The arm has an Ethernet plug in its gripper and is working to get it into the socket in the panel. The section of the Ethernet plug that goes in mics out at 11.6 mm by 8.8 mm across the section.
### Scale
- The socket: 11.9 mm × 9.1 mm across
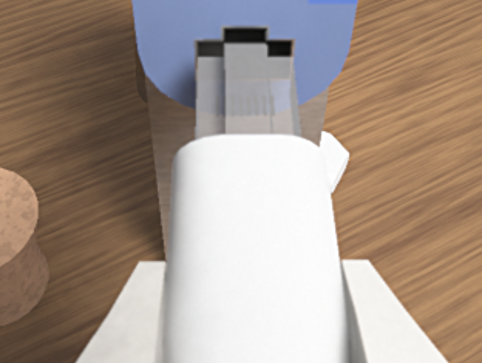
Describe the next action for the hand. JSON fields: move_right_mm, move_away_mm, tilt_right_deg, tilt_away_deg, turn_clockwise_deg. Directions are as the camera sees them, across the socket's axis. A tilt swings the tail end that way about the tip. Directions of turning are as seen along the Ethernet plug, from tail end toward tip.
{"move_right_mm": 0.0, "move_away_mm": -0.1, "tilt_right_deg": 0, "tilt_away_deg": 0, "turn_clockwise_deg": 0}
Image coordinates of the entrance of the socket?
[244, 60]
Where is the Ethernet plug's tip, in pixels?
[244, 74]
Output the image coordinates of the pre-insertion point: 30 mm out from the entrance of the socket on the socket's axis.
[252, 277]
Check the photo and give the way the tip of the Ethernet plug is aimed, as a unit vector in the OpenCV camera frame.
[-0.01, -0.70, 0.71]
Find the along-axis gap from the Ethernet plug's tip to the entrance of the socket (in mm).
2
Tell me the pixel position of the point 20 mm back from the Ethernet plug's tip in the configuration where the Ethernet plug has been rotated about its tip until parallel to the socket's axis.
[250, 211]
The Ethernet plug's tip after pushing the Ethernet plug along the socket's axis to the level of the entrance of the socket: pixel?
[244, 60]
